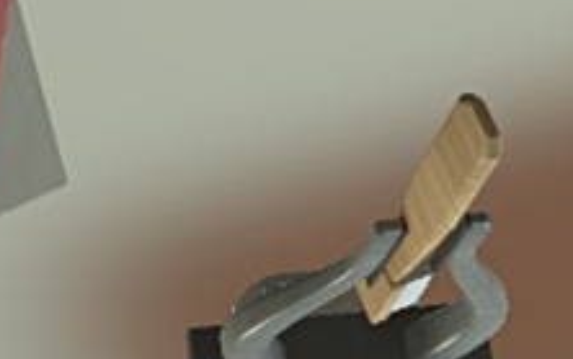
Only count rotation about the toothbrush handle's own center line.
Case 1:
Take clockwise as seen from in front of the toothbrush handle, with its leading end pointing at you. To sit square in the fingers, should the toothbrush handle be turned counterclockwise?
no
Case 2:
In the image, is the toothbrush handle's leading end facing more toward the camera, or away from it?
toward
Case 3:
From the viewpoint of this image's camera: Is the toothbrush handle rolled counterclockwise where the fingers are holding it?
yes
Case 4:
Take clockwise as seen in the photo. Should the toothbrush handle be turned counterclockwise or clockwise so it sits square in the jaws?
clockwise
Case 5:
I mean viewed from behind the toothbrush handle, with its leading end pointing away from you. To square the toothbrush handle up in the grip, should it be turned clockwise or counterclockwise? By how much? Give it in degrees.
counterclockwise, 15 degrees
